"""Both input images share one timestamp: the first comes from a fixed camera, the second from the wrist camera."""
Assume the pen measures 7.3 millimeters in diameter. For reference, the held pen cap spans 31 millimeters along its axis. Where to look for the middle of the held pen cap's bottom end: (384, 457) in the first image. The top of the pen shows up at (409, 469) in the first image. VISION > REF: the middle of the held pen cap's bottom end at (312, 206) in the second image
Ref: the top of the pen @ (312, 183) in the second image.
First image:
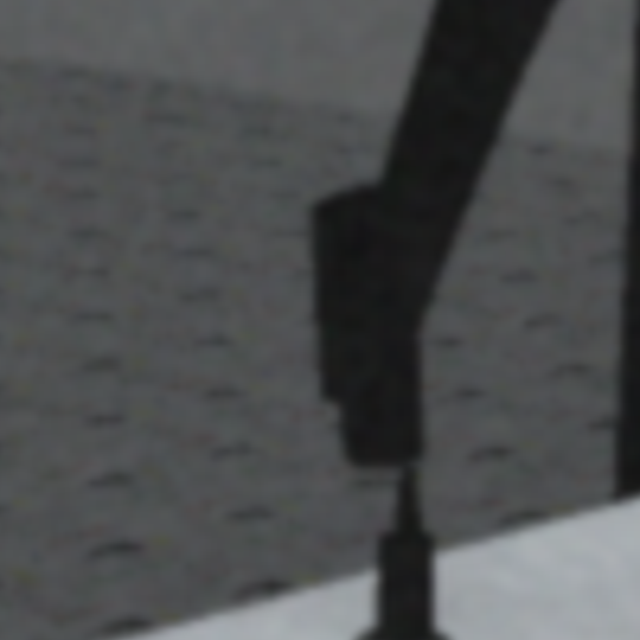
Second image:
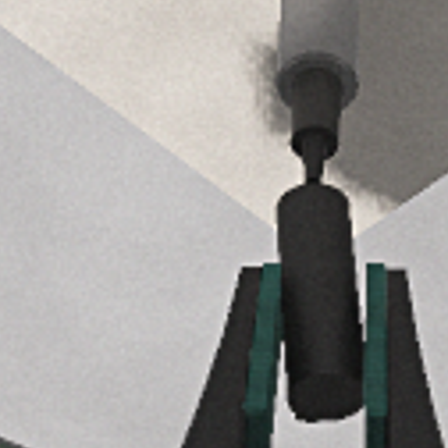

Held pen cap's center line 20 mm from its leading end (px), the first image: (375, 292)
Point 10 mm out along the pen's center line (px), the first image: (412, 385)
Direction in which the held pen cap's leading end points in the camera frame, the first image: [0.08, 0.94, 0.33]
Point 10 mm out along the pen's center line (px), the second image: (310, 236)
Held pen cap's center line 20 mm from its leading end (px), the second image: (322, 324)
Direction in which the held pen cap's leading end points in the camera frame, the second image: [-0.08, -0.76, 0.64]
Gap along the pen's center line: 1.3 mm
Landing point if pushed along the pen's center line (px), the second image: (312, 200)
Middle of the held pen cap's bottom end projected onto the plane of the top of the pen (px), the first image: (383, 468)
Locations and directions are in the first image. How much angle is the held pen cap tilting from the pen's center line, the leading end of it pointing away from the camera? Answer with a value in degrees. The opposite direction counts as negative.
4.6
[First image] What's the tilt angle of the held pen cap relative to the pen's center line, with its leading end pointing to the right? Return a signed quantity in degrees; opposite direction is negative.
4.7
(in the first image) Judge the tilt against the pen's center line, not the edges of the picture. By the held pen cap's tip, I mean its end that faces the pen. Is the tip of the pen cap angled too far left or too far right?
Too far right
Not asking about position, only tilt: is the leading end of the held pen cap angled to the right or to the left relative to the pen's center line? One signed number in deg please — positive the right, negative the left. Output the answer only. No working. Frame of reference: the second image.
-5.1
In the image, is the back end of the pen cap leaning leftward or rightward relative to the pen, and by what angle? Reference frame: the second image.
Rightward, 5.1°
